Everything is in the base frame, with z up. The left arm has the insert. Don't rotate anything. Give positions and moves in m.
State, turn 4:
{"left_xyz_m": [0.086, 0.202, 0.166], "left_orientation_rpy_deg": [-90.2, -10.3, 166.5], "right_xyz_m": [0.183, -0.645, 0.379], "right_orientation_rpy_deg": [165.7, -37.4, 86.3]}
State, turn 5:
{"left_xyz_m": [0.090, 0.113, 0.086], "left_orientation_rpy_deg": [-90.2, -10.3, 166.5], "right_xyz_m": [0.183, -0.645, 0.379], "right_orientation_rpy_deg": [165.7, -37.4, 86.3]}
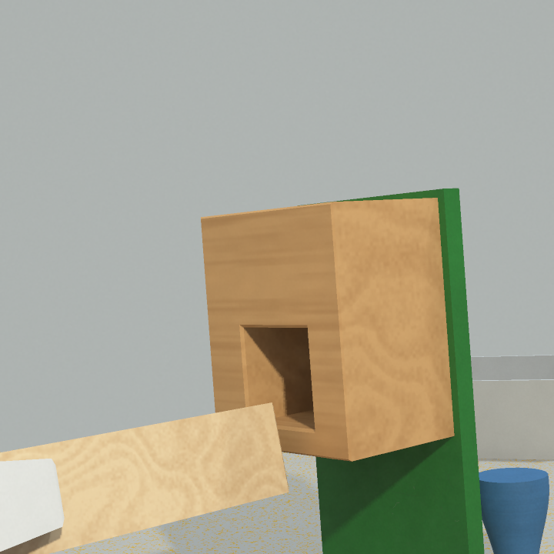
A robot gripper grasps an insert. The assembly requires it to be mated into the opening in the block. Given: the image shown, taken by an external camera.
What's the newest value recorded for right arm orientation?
[165.7, -37.4, 86.3]
